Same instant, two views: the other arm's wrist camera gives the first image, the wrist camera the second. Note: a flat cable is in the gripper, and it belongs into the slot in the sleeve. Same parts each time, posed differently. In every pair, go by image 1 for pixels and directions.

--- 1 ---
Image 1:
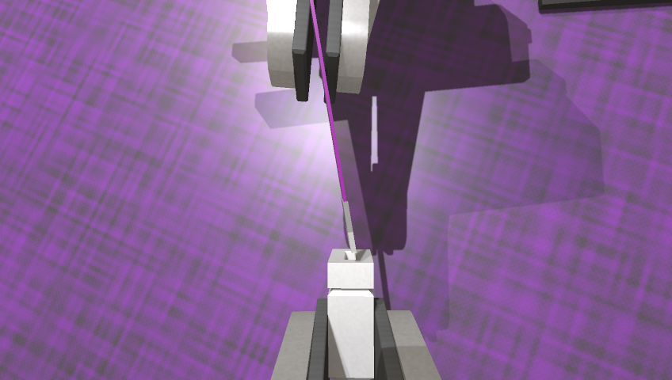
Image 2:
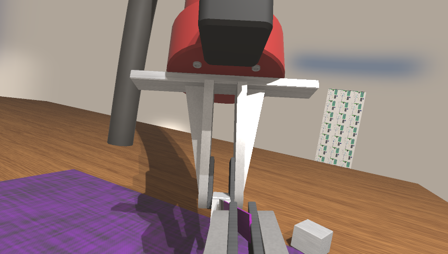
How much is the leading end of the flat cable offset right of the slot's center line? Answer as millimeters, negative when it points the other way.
0.3

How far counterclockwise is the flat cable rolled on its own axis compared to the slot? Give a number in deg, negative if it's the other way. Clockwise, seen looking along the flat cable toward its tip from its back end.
4.5

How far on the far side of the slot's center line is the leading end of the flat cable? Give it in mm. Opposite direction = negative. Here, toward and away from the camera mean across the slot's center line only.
-5.1

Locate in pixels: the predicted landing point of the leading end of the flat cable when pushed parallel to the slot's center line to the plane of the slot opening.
(352, 260)

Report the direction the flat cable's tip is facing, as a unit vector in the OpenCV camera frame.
[0.17, 0.98, 0.11]

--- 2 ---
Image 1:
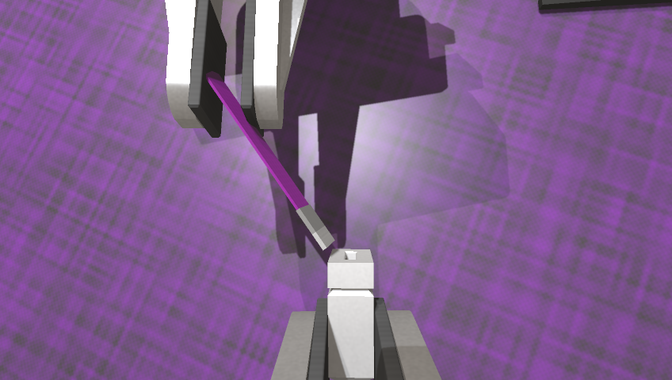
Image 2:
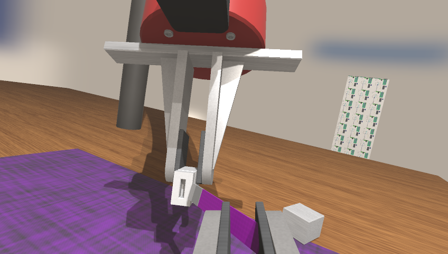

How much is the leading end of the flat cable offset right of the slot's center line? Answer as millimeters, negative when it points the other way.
-4.7

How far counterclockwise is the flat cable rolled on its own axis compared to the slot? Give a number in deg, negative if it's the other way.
-11.7

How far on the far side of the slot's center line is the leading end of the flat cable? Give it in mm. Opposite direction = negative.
0.1

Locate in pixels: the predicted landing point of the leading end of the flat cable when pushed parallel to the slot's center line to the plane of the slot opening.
(329, 255)

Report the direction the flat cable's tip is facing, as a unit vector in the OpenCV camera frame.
[0.57, 0.82, -0.06]

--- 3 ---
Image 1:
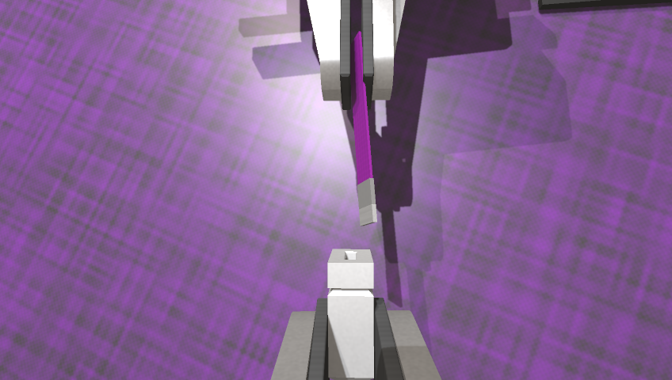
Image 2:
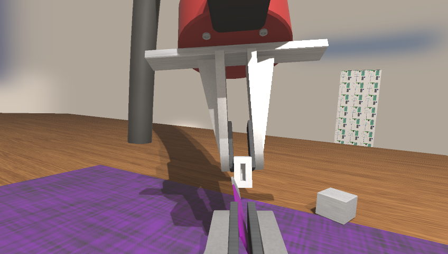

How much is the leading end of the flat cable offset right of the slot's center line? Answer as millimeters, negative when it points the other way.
3.9

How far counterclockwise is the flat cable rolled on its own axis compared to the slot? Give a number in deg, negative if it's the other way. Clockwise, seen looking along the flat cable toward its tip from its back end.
23.0

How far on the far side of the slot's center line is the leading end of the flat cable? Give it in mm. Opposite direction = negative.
4.6

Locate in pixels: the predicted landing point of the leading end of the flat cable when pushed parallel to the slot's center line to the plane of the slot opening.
(368, 251)

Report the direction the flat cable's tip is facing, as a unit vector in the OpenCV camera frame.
[0.06, 0.98, -0.21]

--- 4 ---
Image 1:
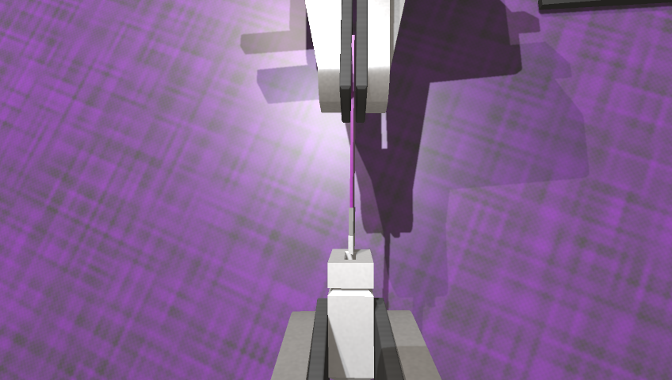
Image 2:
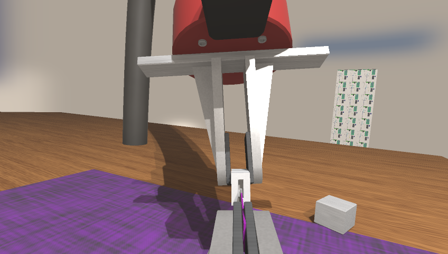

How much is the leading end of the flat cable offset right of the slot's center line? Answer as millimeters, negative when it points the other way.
0.2

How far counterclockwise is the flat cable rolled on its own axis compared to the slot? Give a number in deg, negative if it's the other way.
-3.4

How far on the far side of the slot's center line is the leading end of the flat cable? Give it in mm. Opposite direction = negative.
3.1

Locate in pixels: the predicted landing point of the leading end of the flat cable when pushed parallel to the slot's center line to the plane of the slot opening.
(351, 252)

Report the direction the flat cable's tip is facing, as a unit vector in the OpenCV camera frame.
[-0.01, 1.00, -0.01]

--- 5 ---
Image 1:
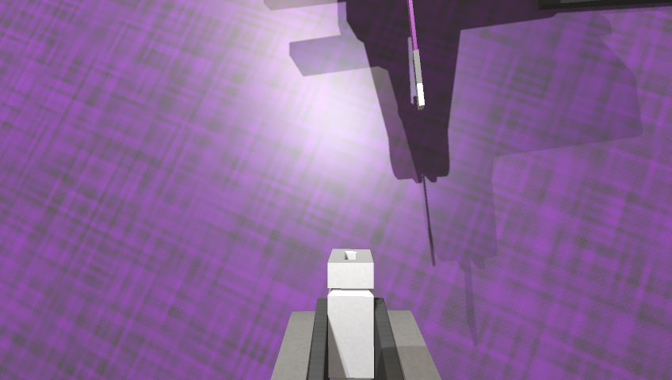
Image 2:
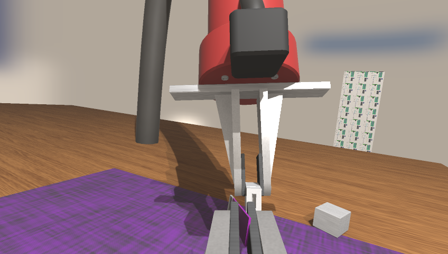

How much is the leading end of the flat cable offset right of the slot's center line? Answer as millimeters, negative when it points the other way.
14.4

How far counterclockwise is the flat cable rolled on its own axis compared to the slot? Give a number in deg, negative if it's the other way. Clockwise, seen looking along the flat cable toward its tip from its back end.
-9.2

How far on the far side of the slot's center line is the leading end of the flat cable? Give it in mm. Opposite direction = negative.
-5.2

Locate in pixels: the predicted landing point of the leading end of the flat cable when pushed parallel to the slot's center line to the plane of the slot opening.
(421, 262)

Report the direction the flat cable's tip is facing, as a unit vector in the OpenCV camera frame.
[0.13, 0.99, 0.10]

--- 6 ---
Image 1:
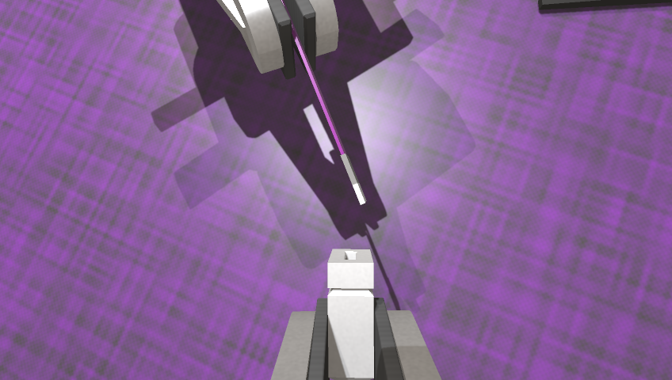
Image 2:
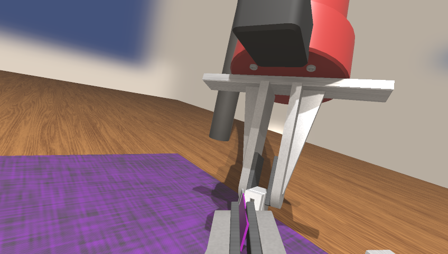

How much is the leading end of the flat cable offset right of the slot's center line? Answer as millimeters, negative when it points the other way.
2.7

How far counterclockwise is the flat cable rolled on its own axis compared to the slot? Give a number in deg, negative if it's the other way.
-3.9

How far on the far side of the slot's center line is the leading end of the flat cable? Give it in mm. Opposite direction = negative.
-6.6

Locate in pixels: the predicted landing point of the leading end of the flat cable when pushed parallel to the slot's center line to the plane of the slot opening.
(363, 261)

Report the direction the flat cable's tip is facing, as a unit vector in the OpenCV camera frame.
[0.38, 0.93, -0.01]
